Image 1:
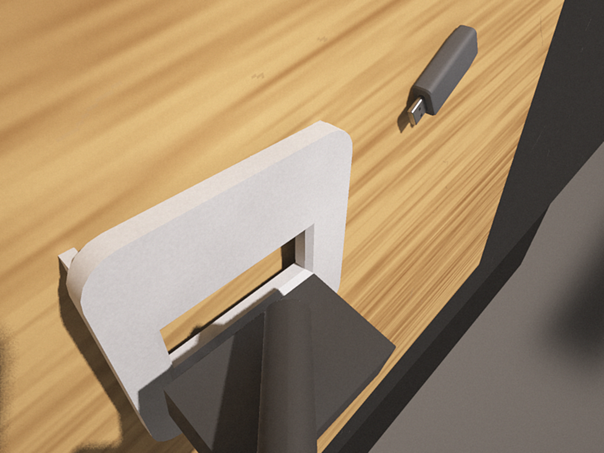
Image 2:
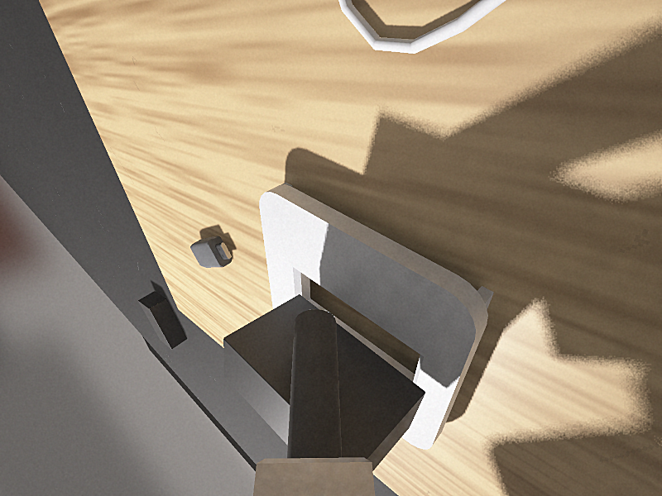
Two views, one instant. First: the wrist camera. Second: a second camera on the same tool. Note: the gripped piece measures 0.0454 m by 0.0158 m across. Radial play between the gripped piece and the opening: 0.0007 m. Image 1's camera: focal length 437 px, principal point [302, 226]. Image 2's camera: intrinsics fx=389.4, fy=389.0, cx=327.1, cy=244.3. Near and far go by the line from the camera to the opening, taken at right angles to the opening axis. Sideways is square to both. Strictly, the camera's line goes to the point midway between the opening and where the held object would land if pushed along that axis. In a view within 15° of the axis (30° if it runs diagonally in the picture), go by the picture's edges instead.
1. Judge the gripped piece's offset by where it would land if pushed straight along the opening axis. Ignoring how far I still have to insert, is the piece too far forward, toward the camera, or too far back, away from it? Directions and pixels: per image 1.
It's too far forward.
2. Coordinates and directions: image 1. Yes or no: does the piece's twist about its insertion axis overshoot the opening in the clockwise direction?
Yes
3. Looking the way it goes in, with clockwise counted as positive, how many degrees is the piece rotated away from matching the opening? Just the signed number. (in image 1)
+2
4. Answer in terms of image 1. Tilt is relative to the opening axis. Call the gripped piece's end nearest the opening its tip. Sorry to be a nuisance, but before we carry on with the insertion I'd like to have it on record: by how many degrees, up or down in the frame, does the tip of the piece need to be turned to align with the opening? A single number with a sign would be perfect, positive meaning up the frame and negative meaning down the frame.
-3°
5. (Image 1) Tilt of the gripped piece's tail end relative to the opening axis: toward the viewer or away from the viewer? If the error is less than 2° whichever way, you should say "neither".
Away
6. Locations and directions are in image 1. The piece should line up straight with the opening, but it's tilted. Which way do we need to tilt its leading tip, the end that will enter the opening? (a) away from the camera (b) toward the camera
a
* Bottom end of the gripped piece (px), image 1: [245, 339]
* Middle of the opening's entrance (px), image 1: [247, 297]
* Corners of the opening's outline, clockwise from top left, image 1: [163, 333], [309, 230], [309, 272], [177, 373]
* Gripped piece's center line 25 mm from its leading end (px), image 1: [318, 416]
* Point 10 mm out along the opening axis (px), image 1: [273, 320]
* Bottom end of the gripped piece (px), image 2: [351, 356]
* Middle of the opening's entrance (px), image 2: [349, 328]
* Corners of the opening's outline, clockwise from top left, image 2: [296, 273], [417, 356], [408, 390], [299, 307]
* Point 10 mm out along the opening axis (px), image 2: [327, 348]
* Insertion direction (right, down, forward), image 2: [0.68, -0.47, 0.56]
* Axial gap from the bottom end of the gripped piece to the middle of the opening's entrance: 8 mm
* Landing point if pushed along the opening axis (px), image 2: [369, 338]
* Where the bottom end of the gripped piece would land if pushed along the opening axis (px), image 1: [224, 319]
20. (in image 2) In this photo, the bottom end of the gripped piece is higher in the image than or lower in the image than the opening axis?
Lower
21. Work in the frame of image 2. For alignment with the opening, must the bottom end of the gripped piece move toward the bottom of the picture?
No
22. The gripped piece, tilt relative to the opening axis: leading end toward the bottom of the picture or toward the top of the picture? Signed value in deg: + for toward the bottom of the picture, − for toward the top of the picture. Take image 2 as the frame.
4
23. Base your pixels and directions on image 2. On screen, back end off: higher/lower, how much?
Higher, 4°
